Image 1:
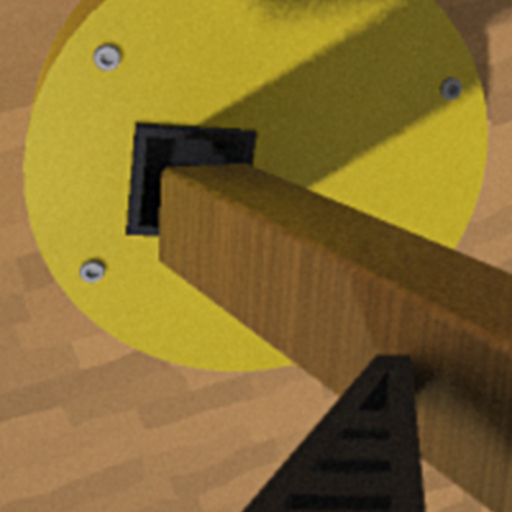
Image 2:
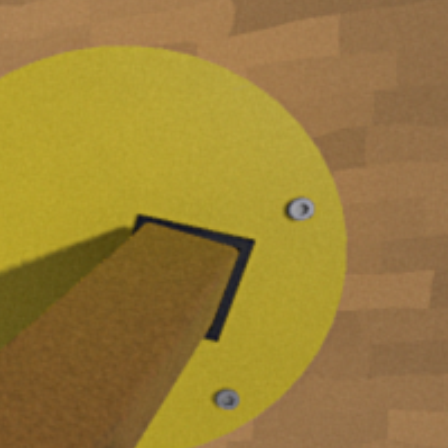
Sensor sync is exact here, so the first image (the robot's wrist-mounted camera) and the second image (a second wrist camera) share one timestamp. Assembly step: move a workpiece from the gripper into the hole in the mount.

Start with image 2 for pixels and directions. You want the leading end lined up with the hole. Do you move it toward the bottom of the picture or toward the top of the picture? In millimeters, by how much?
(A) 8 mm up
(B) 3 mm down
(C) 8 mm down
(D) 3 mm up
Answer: B

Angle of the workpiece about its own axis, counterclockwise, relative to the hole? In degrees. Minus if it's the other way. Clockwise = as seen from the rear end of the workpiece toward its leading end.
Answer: 0

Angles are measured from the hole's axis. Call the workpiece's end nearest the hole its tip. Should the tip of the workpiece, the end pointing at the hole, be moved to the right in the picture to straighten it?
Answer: No

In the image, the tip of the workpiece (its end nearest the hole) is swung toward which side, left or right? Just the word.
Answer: right

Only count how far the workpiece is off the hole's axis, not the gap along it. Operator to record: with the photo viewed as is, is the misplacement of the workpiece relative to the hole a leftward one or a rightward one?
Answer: Leftward

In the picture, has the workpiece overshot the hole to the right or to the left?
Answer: It has overshot to the left.

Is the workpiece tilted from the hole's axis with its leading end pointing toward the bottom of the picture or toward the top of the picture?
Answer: Up

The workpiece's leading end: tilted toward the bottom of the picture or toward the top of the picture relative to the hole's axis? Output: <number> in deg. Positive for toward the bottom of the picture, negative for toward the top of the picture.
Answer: -7
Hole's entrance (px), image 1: [192, 184]
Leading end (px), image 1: [206, 212]
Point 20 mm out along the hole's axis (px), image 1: [204, 226]
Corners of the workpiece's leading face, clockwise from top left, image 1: [162, 167], [251, 163], [246, 253], [158, 264]
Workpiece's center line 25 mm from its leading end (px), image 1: [266, 246]
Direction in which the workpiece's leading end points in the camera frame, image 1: [-0.59, -0.19, 0.78]
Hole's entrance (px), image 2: [178, 278]
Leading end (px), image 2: [176, 275]
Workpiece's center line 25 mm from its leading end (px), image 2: [144, 313]
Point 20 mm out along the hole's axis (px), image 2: [190, 300]
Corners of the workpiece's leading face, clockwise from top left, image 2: [144, 221], [240, 249], [209, 329], [120, 298]
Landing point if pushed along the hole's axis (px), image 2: [172, 266]
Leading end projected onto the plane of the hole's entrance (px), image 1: [200, 195]

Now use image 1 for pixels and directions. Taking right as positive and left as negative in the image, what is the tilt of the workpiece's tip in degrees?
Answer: -20°

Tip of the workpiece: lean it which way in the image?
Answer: Right

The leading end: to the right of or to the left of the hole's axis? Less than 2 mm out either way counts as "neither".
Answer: neither

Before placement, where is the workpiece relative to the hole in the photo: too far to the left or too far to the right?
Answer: It's too far to the right.
